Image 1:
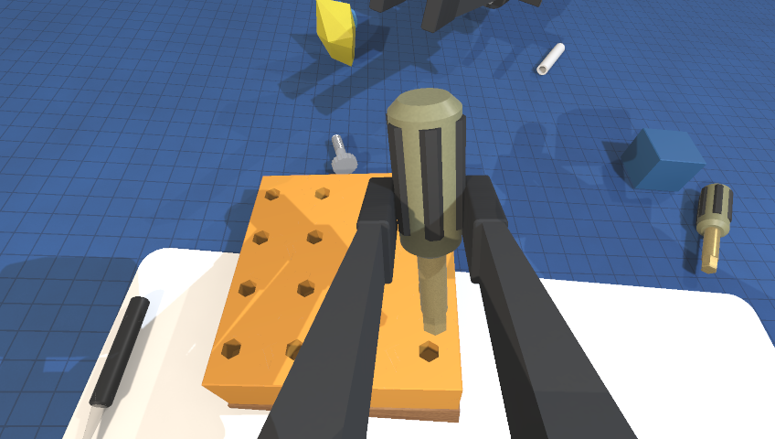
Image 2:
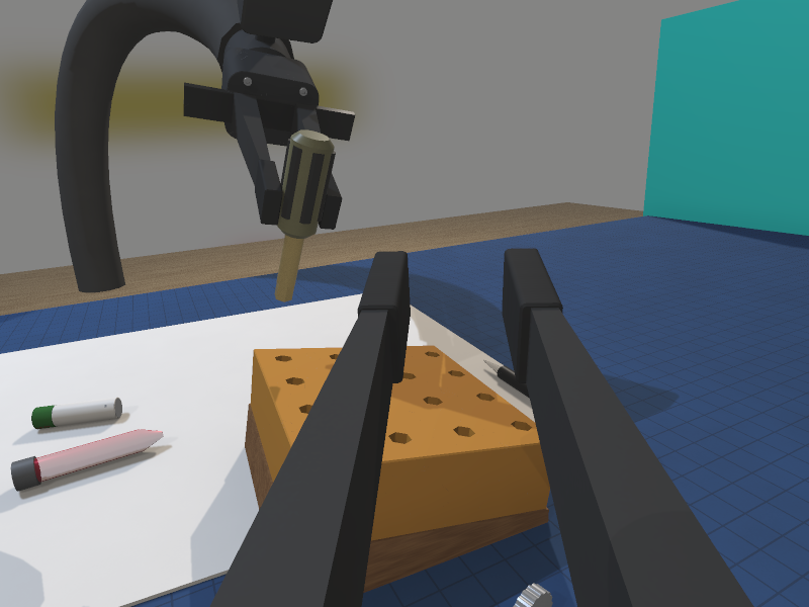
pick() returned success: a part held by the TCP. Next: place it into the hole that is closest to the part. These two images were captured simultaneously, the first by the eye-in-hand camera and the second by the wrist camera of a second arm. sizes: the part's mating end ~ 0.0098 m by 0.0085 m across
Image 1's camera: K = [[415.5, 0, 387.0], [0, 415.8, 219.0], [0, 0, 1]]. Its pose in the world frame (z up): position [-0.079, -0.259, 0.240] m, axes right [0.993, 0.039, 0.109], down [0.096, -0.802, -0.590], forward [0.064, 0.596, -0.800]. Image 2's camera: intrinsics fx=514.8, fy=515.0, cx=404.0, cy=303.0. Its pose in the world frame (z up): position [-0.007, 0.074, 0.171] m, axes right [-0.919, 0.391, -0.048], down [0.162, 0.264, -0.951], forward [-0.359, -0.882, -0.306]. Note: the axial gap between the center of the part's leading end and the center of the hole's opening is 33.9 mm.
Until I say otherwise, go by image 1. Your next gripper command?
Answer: Tilt the part's back end 3 deg right and 18 deg to the near side, pivoting on its tip. Move the part 2.3 mm left and 2.2 mm to the far side. Then slide it straight in.
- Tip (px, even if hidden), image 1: (435, 326)
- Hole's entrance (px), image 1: (428, 351)
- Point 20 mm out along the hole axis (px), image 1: (429, 334)
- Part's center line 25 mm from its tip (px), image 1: (432, 277)
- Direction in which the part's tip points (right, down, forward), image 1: [0.10, 0.82, 0.56]
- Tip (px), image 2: (283, 297)
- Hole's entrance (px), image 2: (283, 358)
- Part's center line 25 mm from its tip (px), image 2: (290, 257)
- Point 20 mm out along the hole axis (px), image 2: (286, 323)
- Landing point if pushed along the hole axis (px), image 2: (278, 357)
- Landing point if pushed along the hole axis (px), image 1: (433, 356)
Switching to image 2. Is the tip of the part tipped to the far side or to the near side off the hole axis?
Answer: Far side
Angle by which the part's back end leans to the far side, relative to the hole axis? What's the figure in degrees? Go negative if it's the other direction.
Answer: -18
